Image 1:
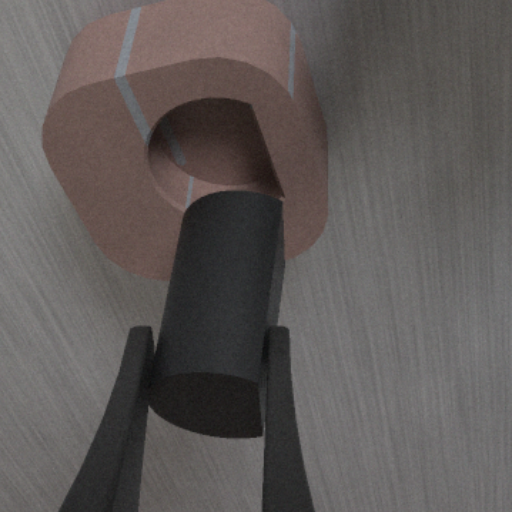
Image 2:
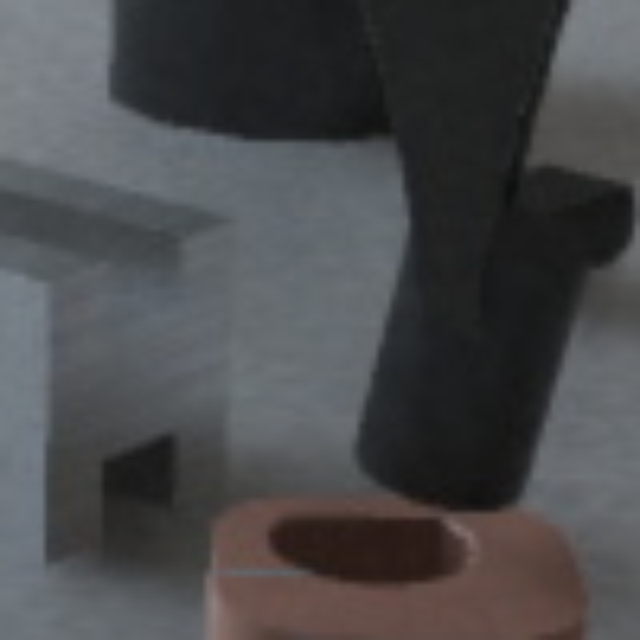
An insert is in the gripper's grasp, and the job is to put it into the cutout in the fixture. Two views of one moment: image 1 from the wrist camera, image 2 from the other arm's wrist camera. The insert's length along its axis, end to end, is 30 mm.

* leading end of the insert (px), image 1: (246, 232)
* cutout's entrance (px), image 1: (221, 163)
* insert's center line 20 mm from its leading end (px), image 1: (229, 344)
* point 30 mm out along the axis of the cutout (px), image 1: (205, 305)
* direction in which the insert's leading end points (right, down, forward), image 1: [0.10, -0.86, 0.50]
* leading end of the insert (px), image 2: (439, 466)
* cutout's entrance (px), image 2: (372, 542)
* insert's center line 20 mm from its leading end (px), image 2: (483, 309)
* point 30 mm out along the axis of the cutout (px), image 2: (389, 289)
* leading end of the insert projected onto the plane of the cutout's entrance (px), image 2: (434, 536)
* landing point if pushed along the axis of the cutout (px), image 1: (249, 196)

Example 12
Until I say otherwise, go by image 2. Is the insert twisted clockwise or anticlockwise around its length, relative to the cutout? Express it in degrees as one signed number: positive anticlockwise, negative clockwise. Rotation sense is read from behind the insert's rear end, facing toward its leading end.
-15

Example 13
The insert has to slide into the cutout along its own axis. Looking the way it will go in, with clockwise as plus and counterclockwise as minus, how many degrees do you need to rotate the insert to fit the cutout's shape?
-15°

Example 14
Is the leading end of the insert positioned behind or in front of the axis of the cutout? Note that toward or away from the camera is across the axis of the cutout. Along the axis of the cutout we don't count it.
behind

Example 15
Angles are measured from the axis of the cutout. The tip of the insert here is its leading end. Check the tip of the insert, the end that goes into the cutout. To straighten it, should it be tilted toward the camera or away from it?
Toward the camera

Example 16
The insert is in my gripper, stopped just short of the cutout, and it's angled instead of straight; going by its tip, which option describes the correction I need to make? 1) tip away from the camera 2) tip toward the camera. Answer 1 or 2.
2

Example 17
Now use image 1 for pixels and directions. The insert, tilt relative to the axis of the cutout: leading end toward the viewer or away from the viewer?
toward
